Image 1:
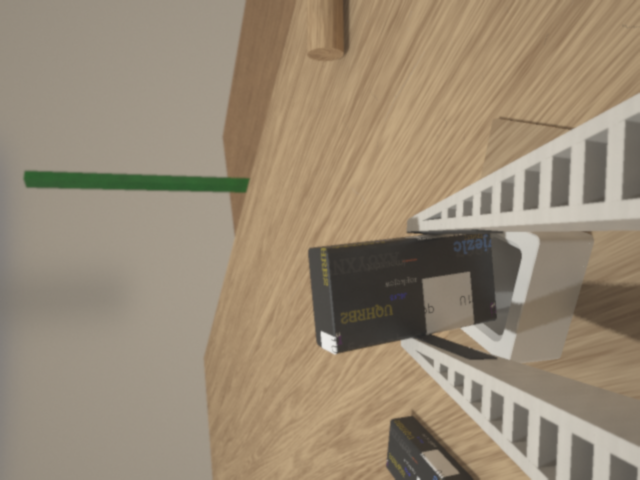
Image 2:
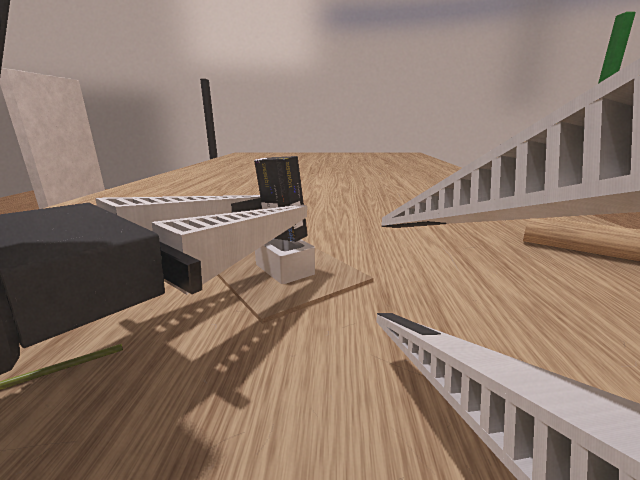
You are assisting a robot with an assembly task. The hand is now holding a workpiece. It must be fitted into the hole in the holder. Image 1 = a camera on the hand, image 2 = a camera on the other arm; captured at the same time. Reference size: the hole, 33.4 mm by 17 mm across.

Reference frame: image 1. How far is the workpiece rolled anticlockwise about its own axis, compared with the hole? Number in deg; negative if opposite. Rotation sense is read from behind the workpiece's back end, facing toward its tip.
19

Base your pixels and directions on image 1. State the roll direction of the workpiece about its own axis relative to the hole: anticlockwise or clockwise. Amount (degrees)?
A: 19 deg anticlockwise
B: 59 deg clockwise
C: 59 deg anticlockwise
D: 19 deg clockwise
A

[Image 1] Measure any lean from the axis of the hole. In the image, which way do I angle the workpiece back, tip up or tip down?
Tip down

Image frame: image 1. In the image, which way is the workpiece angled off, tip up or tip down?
Tip up

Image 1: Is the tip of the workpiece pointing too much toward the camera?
No

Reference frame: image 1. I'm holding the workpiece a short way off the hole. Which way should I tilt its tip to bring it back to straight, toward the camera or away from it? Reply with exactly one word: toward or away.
toward

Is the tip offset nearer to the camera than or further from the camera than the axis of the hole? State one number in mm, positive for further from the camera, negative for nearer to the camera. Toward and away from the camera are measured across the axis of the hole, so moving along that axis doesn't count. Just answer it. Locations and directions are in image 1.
-1

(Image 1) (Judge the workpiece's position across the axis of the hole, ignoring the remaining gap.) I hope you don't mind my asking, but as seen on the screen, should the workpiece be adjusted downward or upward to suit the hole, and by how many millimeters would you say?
Downward, 5 mm

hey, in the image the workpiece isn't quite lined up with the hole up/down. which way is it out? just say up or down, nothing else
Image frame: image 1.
up
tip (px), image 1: [478, 274]
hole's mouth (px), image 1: [492, 286]
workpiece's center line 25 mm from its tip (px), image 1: [420, 283]
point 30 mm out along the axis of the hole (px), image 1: [420, 289]
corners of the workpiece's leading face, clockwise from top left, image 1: [460, 230], [490, 229], [498, 321], [467, 315]
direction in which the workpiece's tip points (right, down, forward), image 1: [0.92, -0.10, 0.39]
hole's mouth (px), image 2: [283, 242]
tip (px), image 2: [287, 236]
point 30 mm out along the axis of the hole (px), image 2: [281, 206]
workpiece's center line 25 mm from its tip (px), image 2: [282, 206]
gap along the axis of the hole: 6 mm
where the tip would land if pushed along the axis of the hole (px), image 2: [287, 243]
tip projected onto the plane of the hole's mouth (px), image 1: [492, 273]
